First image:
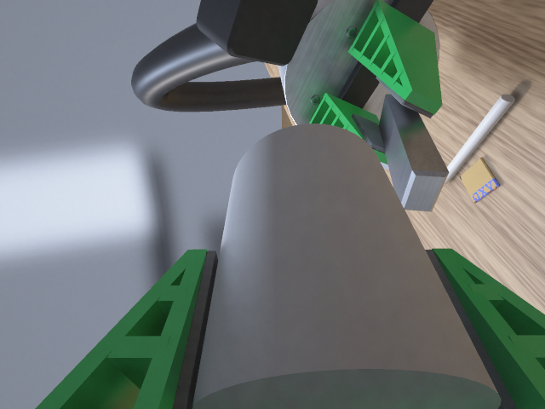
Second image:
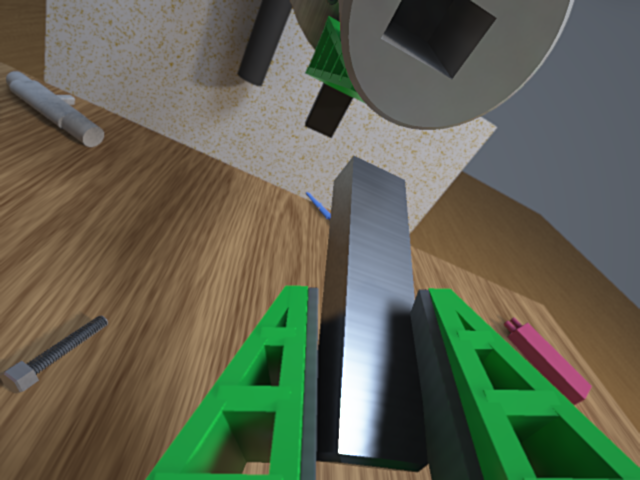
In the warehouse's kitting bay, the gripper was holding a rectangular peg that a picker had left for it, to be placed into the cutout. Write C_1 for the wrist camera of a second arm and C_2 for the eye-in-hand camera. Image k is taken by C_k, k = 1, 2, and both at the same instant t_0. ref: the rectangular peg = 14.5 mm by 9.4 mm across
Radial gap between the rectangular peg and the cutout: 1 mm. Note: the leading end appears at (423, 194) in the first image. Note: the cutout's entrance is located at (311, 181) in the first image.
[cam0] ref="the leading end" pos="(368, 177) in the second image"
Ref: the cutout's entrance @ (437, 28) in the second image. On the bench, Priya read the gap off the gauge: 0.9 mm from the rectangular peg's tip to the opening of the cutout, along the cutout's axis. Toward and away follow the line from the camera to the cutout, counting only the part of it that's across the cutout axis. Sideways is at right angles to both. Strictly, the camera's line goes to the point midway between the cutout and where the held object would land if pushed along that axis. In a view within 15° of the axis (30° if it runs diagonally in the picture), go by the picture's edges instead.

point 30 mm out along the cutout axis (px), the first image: (302, 129)
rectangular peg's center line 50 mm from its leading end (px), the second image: (367, 398)
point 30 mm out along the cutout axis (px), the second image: (494, 99)
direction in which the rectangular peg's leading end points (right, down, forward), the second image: [0.09, -0.81, 0.57]
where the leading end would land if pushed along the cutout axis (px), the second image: (368, 175)
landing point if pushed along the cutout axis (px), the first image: (424, 196)
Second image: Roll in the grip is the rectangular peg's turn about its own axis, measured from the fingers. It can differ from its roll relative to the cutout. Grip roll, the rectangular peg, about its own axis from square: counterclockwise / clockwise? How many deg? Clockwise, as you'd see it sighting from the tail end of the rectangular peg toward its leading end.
clockwise, 25.8°
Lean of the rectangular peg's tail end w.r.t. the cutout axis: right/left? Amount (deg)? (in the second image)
left, 7.0°
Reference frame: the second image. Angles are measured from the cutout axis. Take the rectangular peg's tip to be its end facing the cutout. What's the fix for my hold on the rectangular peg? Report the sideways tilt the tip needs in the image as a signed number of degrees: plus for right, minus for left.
-7.0°
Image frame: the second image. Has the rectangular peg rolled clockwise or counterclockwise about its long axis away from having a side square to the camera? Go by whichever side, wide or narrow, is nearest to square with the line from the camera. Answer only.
clockwise
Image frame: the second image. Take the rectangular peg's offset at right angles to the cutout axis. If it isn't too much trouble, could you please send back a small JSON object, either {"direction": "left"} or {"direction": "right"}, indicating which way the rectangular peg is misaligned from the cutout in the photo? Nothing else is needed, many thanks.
{"direction": "left"}
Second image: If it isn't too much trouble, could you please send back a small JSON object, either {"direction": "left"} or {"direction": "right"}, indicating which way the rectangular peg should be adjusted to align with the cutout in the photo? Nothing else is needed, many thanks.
{"direction": "right"}
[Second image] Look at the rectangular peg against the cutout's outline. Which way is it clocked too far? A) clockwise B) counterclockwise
A
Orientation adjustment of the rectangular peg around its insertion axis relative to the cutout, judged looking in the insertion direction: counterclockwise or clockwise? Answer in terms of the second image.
counterclockwise
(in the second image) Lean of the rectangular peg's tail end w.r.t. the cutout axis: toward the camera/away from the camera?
away
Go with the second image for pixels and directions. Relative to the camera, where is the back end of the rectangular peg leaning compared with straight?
Away from the camera
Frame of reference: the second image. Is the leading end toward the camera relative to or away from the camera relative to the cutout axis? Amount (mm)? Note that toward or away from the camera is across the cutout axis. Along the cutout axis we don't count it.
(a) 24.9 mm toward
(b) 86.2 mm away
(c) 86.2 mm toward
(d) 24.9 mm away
d
